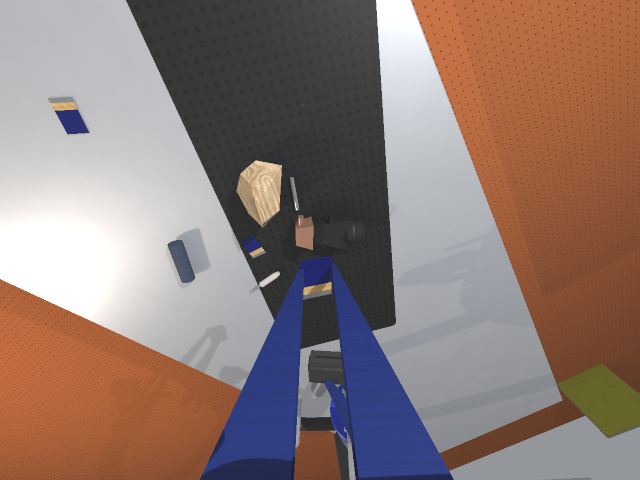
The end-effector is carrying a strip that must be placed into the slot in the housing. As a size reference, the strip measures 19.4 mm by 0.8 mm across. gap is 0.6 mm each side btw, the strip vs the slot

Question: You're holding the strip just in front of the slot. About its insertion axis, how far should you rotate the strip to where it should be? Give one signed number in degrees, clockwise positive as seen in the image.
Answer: +20°
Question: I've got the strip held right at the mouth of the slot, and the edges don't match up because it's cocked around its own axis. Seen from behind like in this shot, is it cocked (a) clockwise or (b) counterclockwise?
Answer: b
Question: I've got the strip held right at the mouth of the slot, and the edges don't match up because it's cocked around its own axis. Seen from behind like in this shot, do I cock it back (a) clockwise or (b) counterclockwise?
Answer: a
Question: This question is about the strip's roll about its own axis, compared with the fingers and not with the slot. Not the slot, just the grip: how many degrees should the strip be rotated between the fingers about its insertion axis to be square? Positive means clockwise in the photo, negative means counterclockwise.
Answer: 14°
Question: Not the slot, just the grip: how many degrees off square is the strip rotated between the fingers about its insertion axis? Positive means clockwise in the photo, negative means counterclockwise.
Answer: -14°
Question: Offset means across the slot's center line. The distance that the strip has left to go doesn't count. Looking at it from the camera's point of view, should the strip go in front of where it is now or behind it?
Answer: front
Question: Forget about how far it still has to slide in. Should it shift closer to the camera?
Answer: Yes
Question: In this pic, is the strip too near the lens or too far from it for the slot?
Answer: Too far
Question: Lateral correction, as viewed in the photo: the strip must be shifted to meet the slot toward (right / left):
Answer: Right
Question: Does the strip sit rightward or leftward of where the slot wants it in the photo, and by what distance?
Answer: Leftward, 7.4 mm
